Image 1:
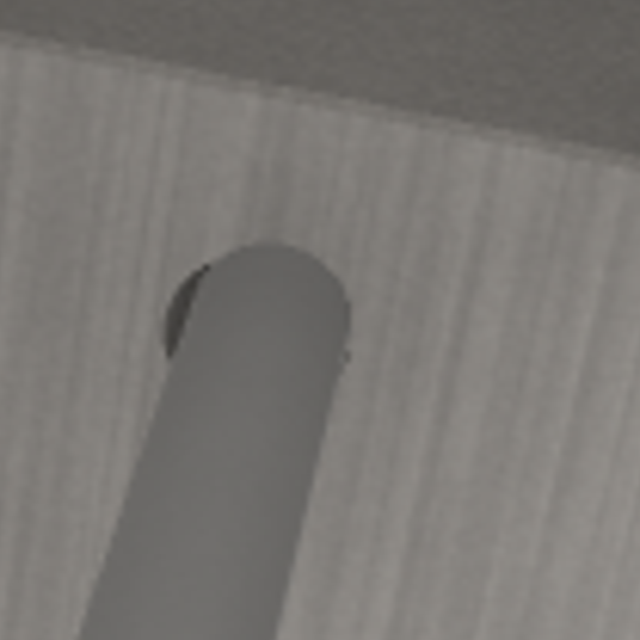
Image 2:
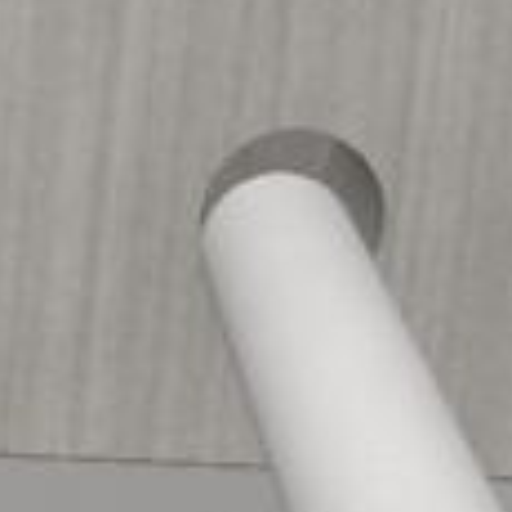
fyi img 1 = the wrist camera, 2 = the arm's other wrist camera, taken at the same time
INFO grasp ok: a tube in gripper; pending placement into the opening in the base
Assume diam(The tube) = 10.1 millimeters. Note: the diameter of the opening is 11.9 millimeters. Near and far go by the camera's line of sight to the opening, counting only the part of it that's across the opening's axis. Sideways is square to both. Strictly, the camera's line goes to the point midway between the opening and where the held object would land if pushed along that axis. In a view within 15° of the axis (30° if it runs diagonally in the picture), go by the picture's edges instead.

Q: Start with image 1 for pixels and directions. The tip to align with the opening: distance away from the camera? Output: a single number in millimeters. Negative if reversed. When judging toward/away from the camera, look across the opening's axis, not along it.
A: 2.1
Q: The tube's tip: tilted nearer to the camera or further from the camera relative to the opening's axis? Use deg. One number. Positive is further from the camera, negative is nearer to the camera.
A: 0
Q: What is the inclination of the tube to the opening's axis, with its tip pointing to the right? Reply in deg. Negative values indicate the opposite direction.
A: 0
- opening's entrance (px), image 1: [255, 339]
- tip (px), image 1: [272, 315]
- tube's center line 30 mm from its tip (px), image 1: [199, 566]
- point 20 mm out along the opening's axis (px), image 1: [208, 500]
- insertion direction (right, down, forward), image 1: [0.14, -0.49, 0.86]
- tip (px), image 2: [278, 249]
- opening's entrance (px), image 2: [293, 219]
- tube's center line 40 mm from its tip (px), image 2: [374, 474]
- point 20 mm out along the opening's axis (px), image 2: [338, 316]
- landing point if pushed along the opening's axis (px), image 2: [278, 249]
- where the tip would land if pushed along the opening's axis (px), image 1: [272, 314]
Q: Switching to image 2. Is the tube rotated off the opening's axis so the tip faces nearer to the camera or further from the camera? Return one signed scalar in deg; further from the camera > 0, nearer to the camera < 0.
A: 0
